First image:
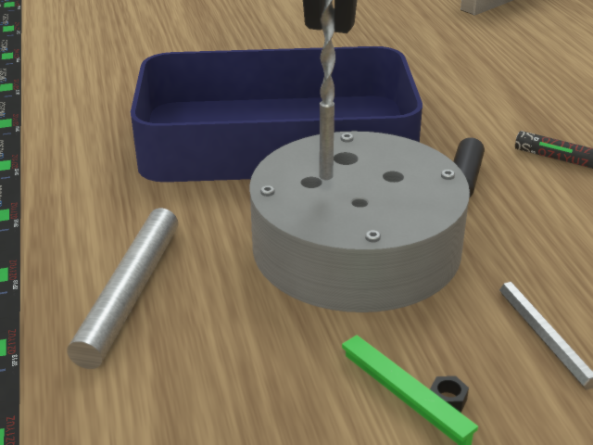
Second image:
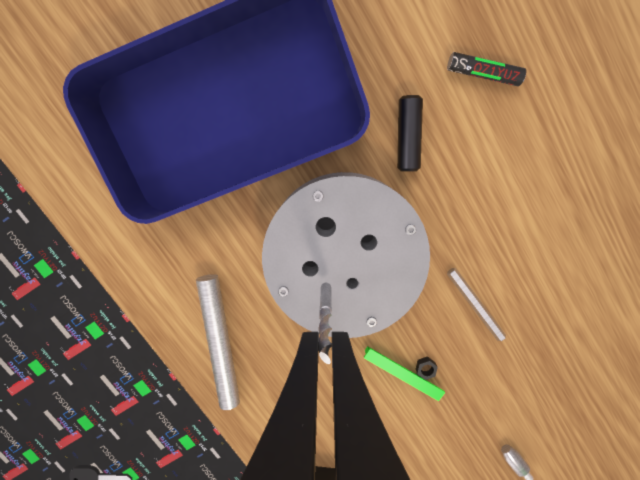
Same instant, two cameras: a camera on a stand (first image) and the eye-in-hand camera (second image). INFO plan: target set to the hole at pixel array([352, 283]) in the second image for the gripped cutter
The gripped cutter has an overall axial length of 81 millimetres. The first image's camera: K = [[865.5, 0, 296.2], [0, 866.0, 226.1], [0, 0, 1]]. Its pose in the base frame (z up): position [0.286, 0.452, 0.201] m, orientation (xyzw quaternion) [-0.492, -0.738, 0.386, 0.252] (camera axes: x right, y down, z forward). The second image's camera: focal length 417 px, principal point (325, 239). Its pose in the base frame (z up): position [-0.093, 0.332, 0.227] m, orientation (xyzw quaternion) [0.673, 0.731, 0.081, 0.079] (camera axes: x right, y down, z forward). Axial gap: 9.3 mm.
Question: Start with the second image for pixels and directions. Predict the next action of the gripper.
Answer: Shift the gripped cutter 15.6 mm right and 2.3 mm away from the camera. Then slide it straight in.
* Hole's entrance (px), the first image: (359, 202)
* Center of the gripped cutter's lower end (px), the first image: (326, 177)
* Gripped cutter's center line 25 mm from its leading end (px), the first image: (326, 126)
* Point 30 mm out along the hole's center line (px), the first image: (362, 142)
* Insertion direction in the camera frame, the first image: [0.01, 0.82, 0.58]
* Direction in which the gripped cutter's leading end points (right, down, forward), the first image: [0.01, 0.82, 0.58]
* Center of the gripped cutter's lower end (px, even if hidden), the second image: (326, 287)
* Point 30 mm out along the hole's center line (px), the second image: (355, 302)
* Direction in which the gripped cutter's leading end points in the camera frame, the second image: [0.01, -0.22, 0.97]
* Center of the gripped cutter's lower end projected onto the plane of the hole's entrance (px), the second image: (326, 282)
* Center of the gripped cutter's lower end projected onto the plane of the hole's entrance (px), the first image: (325, 195)
